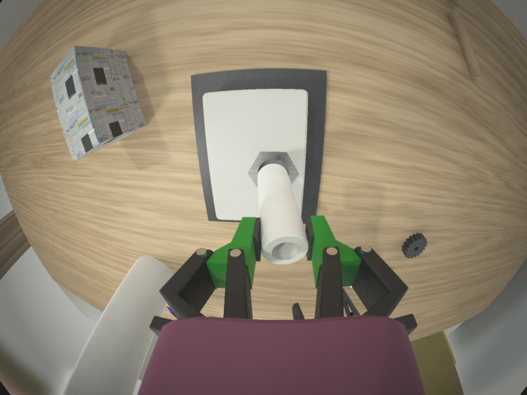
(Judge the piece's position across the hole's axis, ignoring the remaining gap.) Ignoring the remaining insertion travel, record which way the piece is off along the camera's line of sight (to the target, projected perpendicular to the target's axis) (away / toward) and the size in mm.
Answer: Toward, 2 mm
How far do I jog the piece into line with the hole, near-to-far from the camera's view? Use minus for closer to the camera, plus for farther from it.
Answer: +2 mm
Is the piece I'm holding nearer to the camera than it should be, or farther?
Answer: It's nearer than it should be.
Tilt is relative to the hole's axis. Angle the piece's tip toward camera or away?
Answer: away
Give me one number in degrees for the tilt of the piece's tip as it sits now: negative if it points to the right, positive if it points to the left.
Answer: +7.6°
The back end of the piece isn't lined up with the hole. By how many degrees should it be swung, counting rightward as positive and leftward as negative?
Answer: -7.6°
